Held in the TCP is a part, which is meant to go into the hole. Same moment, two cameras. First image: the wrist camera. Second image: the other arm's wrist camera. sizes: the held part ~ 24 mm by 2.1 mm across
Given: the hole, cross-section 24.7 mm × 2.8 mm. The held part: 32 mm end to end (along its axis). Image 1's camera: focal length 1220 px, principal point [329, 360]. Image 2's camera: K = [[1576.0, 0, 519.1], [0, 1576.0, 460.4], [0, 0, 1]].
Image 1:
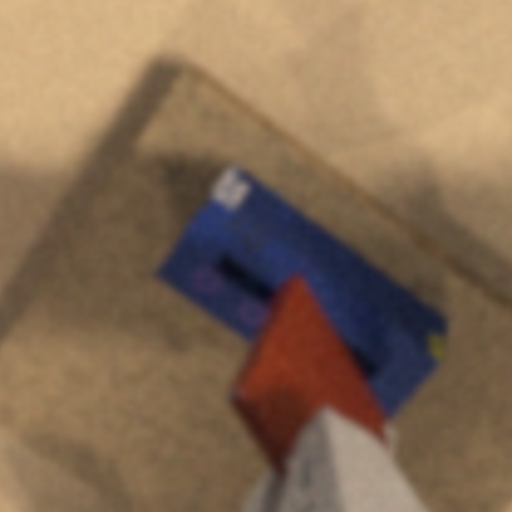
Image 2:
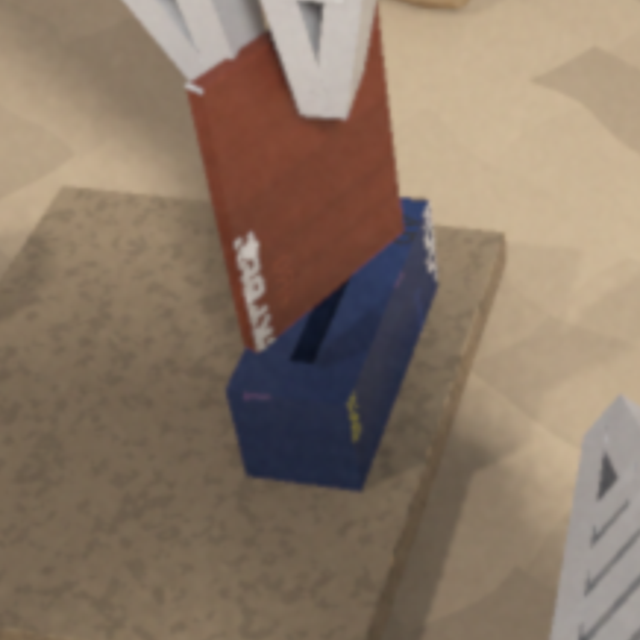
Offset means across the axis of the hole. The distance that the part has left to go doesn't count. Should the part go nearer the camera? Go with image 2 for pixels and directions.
No
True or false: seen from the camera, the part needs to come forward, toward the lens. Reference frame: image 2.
False
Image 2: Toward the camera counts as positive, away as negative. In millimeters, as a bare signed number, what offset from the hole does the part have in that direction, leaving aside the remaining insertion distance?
6.7
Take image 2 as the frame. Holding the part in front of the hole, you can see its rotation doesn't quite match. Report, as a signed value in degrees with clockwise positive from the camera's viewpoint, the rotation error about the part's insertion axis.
+24 degrees
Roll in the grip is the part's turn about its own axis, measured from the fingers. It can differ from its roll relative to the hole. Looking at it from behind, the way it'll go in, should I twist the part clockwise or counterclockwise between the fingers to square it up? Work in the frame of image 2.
counterclockwise
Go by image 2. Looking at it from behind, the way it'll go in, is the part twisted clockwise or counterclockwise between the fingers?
clockwise
